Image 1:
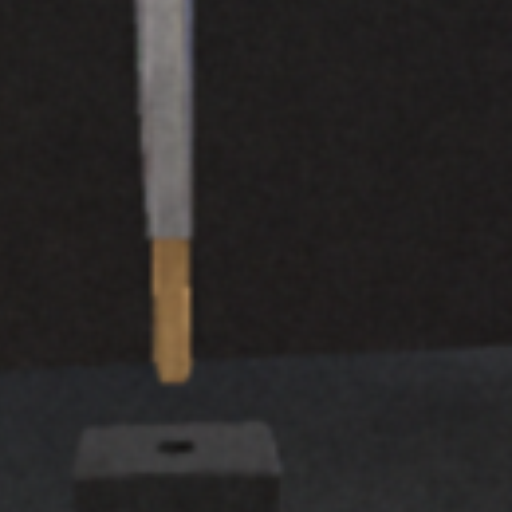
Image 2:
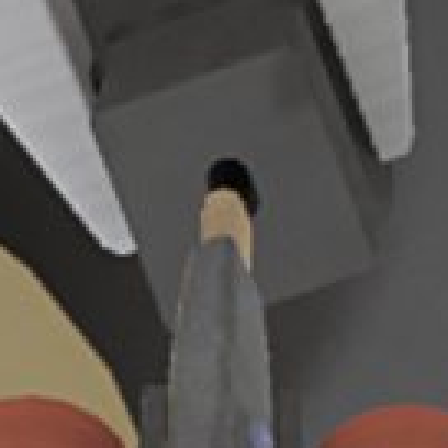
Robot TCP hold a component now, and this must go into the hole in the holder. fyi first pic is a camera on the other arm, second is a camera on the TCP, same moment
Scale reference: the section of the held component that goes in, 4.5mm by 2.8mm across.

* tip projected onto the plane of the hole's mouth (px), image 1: (175, 447)
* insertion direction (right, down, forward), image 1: [0.03, 0.96, 0.28]
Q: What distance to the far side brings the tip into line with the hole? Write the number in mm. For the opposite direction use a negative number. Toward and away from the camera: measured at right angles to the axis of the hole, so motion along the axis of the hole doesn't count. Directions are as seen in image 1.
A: 0
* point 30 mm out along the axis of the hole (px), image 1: (165, 81)
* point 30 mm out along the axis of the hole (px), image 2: (208, 334)
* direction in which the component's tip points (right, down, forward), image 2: [-0.01, -0.19, 0.98]
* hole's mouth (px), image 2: (232, 190)
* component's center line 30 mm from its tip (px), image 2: (221, 414)
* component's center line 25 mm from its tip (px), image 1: (165, 72)
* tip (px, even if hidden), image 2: (227, 211)
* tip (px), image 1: (173, 380)
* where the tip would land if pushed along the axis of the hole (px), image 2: (231, 187)
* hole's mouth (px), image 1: (175, 447)
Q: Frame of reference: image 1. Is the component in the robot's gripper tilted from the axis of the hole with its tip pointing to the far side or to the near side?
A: near side
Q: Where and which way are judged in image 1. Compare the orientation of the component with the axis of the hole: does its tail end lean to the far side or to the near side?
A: far side
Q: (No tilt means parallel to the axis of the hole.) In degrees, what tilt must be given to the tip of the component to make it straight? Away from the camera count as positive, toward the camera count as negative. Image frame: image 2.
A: +5°
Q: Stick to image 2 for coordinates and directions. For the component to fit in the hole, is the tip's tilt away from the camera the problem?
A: No
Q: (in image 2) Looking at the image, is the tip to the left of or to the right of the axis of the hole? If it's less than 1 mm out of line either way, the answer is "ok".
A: ok
